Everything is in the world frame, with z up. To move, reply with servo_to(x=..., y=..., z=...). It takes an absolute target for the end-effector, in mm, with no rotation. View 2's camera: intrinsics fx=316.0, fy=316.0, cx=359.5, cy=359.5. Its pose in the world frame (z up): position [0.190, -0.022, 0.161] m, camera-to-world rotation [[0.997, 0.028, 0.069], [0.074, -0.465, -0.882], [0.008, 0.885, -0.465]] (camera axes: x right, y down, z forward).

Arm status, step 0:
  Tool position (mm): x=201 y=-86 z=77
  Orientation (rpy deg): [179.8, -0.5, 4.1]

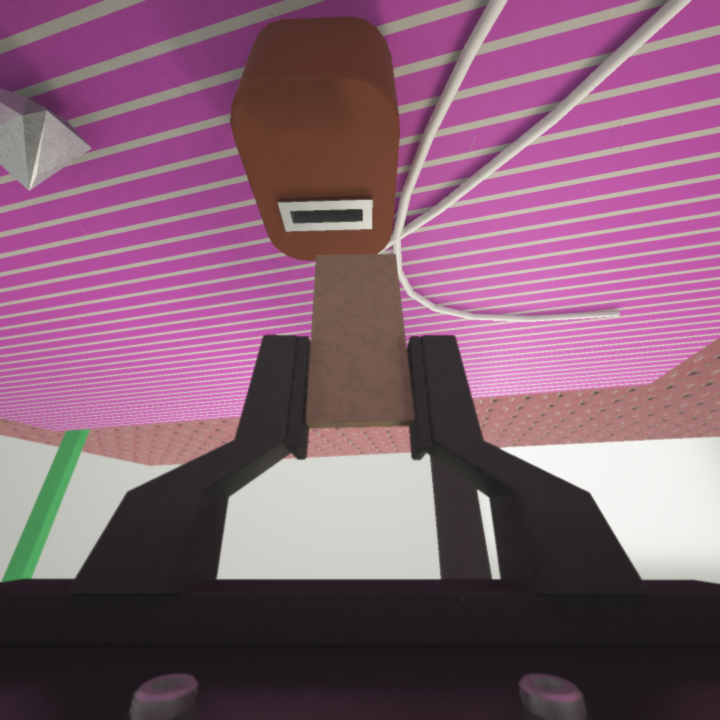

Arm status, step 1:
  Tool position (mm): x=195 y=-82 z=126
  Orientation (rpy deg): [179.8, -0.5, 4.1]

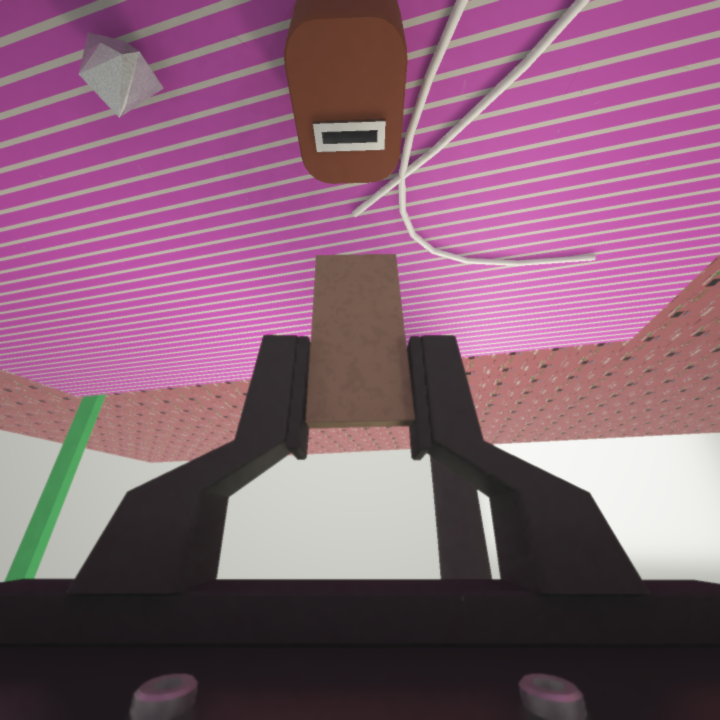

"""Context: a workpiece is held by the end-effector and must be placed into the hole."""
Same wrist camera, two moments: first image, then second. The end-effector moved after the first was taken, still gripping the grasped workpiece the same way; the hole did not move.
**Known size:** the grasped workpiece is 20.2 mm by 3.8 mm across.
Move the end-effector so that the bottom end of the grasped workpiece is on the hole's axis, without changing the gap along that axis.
servo_to(x=193, y=-88, z=126)

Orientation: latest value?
[179.8, -0.5, 4.1]

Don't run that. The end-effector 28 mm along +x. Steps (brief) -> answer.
Now at x=195 y=-82 z=126
Move by x=28 y=0 z=0
x: 195 + 28 = 223
y: -82 + 0 = -82
z: 126 + 0 = 126
Answer: servo_to(x=223, y=-82, z=126)
